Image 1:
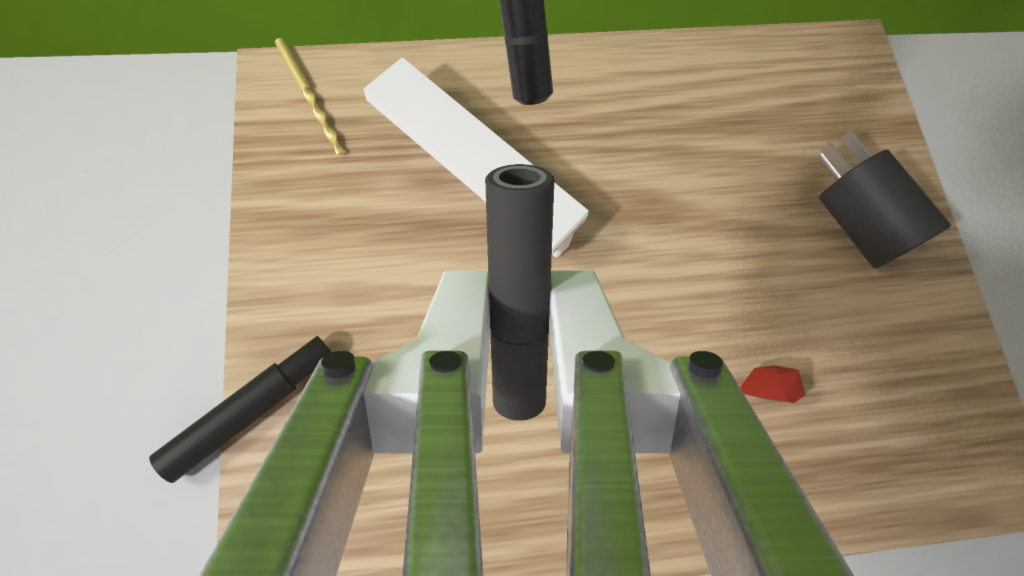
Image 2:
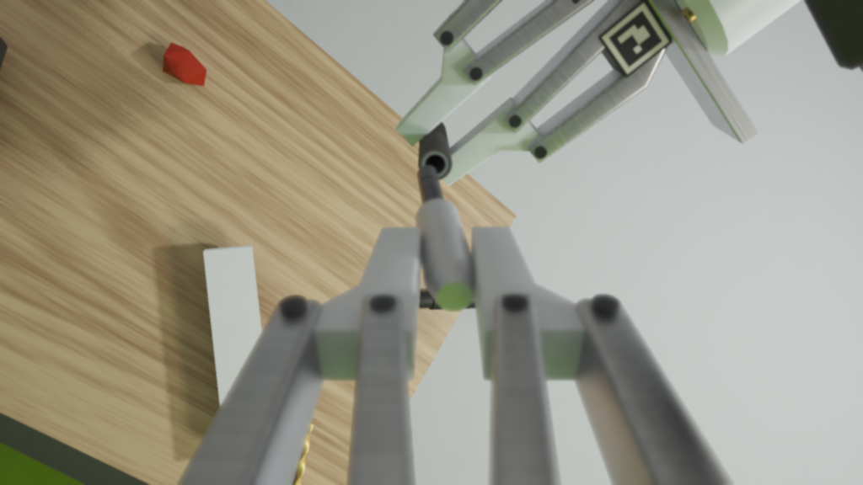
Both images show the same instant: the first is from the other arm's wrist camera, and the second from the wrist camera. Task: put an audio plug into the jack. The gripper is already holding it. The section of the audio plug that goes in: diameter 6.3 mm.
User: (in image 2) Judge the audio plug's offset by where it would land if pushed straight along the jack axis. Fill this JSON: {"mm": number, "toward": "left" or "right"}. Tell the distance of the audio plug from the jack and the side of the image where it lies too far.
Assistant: {"mm": 3, "toward": "left"}
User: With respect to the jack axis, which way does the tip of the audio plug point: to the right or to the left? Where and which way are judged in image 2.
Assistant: Left
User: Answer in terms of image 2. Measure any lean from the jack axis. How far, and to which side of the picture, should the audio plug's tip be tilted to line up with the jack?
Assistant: 5° to the right
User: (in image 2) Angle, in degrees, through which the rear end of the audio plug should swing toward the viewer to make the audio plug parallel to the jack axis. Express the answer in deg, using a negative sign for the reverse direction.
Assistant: +6
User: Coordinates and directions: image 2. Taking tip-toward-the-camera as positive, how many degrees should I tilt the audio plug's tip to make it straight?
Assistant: -6 degrees
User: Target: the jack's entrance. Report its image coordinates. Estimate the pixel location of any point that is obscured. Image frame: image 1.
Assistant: [519, 176]
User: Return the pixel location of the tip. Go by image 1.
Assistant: [533, 100]
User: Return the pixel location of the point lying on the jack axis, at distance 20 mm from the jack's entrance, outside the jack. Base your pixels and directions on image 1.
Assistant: [520, 49]
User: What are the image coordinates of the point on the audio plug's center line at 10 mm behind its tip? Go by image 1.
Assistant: [525, 32]
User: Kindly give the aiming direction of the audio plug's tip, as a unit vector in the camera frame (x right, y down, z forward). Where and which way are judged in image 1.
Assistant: [0.14, 0.82, 0.56]
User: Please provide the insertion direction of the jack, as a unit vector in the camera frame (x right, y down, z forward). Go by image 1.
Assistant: [0.00, 0.82, 0.57]
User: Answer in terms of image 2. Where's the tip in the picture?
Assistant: [426, 173]
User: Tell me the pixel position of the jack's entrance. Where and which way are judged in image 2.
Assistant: [435, 164]
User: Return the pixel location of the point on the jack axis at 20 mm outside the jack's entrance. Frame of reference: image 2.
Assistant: [436, 182]
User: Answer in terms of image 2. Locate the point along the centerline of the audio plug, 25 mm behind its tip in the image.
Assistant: [435, 209]
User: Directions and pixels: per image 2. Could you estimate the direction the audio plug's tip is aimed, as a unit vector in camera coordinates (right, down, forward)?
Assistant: [-0.10, -0.51, 0.86]
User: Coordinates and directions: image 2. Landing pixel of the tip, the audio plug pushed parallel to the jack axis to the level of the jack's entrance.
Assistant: [426, 163]
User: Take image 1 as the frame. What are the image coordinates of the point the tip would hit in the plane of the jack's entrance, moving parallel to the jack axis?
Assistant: [532, 172]
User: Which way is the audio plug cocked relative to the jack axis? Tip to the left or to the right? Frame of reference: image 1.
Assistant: Right
